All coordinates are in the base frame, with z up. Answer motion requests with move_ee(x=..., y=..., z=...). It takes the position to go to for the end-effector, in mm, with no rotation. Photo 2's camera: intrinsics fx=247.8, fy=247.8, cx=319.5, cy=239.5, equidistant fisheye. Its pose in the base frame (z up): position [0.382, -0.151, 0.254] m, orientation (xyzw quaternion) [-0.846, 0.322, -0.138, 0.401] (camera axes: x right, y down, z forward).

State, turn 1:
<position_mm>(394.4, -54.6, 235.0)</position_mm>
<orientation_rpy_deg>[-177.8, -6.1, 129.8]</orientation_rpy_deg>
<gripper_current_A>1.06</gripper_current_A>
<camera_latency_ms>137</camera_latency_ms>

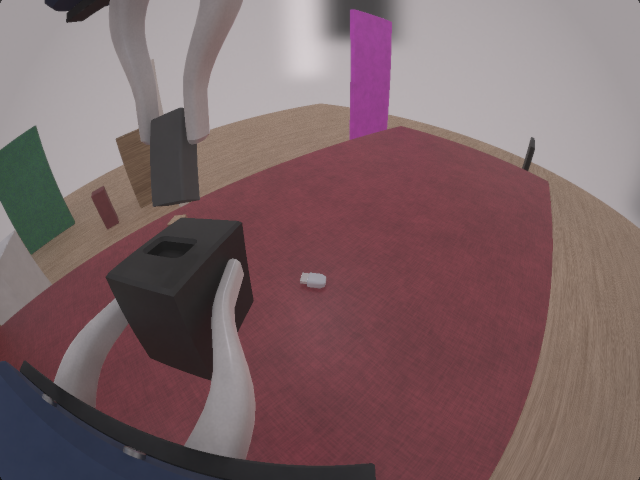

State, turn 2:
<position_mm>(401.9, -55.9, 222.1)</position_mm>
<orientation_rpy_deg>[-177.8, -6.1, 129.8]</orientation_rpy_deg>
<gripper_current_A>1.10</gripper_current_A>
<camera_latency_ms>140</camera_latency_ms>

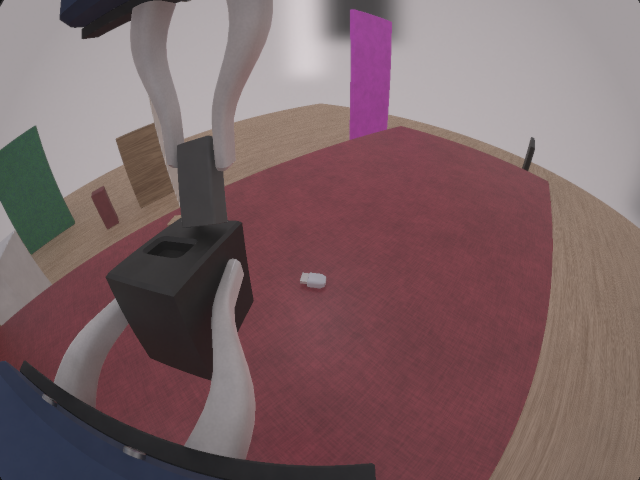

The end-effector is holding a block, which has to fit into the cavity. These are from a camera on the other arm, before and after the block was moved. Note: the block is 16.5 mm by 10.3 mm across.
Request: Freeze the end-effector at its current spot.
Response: move_ee(x=401.9, y=-55.9, z=222.1)
